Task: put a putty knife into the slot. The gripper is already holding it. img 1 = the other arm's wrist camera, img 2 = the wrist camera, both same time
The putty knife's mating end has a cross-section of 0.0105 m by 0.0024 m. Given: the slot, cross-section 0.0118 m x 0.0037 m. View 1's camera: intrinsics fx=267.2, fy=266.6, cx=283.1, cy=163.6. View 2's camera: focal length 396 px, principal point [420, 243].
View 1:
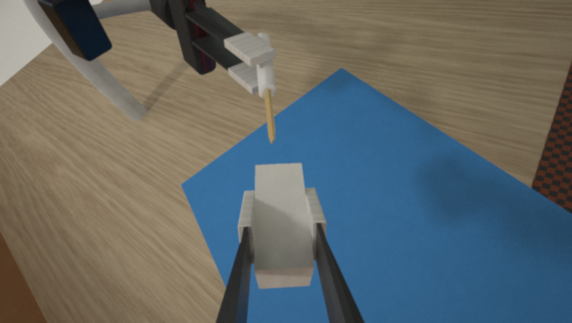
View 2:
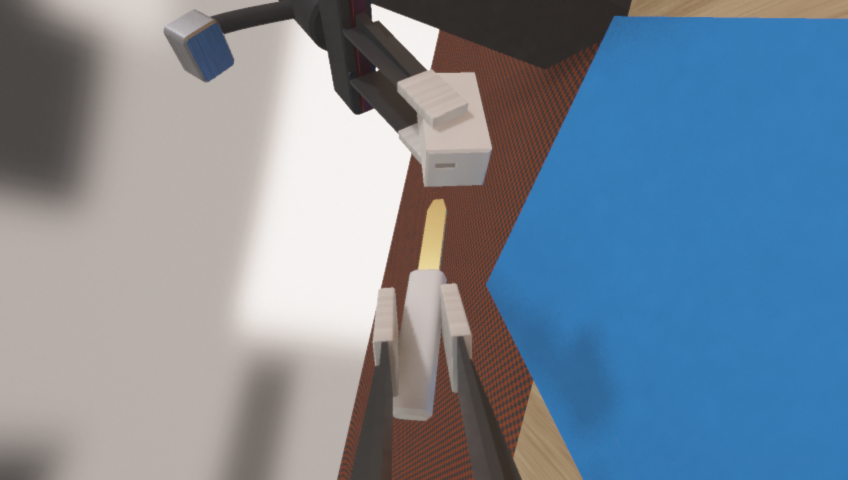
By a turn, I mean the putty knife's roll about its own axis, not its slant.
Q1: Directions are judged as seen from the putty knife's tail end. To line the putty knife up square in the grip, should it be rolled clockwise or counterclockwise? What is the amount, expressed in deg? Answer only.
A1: Clockwise, 15°
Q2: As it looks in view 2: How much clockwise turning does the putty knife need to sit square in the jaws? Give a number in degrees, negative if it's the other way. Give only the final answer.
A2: 15
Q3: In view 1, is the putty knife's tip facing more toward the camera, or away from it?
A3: Toward
